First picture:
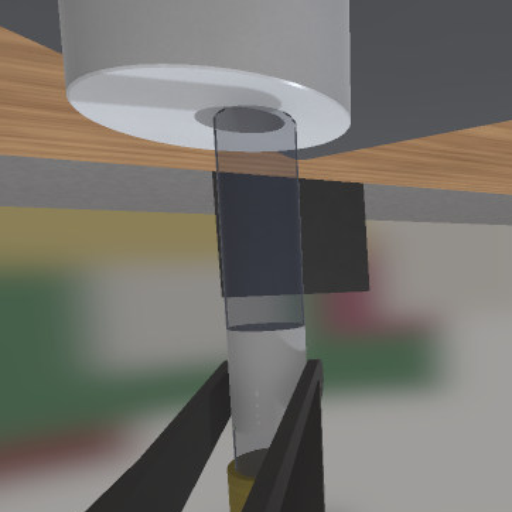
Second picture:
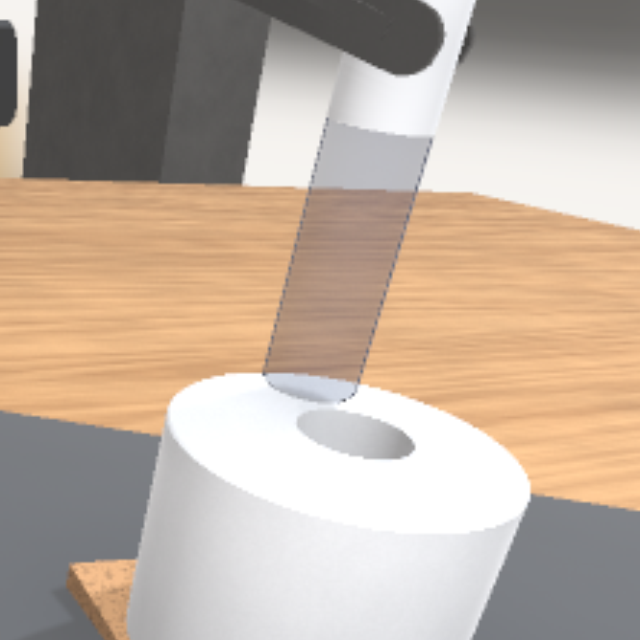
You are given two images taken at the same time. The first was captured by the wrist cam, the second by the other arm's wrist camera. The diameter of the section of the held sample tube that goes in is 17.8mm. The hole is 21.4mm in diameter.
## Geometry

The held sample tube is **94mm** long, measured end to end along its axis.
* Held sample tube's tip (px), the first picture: [255, 117]
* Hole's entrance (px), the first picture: [240, 121]
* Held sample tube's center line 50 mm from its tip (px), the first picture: [266, 341]
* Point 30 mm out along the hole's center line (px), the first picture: [245, 244]
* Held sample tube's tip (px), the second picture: [307, 386]
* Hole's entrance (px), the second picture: [355, 433]
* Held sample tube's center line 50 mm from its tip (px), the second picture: [386, 102]
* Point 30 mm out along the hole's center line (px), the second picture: [405, 269]
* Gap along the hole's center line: 3.1 mm
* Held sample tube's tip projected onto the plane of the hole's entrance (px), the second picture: [303, 401]
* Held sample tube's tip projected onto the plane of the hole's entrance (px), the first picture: [254, 102]
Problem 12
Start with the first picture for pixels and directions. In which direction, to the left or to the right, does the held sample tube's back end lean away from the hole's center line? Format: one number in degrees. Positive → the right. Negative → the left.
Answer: 1
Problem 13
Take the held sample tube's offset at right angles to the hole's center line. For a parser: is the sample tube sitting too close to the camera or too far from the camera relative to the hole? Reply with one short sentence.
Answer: It is too close to the camera.
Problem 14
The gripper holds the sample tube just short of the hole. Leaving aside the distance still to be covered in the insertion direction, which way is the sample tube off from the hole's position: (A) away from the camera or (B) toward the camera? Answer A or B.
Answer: B
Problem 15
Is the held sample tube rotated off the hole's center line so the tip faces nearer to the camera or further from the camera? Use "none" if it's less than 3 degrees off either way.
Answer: none
